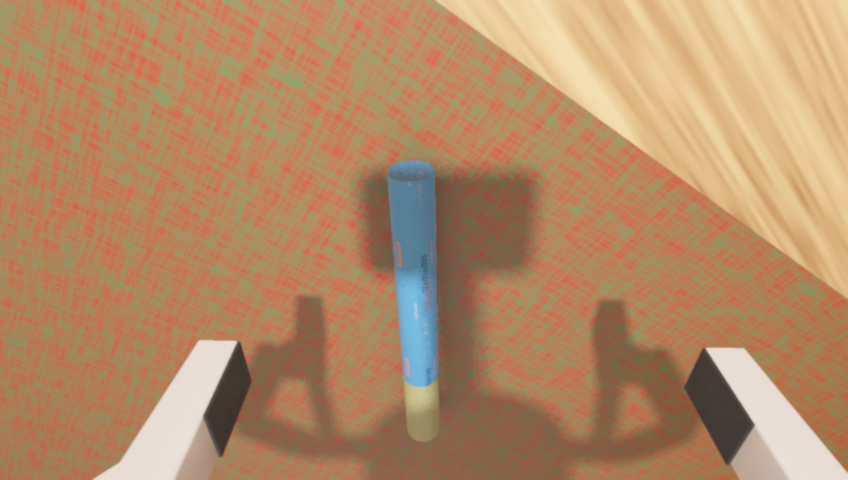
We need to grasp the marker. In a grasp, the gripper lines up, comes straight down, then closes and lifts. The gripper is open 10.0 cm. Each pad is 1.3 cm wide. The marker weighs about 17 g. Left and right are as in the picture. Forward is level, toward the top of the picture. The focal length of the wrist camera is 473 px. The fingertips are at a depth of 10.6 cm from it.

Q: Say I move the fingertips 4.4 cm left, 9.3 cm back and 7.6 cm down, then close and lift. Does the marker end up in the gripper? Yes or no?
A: Yes

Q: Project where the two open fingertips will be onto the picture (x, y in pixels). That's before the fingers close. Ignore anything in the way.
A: (246, 373) and (459, 376)

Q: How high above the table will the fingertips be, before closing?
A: 0.4 cm
